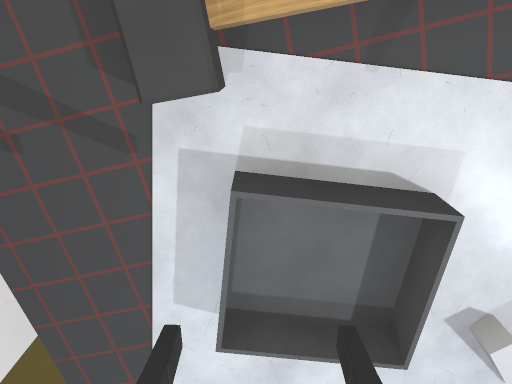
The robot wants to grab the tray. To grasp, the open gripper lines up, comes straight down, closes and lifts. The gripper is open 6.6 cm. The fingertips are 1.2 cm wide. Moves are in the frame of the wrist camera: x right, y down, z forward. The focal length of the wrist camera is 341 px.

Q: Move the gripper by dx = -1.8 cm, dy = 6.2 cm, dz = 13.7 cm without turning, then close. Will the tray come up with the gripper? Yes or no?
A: No

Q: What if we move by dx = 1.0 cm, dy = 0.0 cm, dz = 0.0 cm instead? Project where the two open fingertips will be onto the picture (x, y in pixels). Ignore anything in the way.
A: (206, 335) and (361, 336)

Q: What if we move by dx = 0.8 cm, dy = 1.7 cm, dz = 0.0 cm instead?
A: (199, 375) and (355, 376)

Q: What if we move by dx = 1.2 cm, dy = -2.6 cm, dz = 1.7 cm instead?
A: (215, 265) and (354, 266)

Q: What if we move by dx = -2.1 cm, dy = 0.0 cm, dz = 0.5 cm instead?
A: (136, 331) and (286, 331)
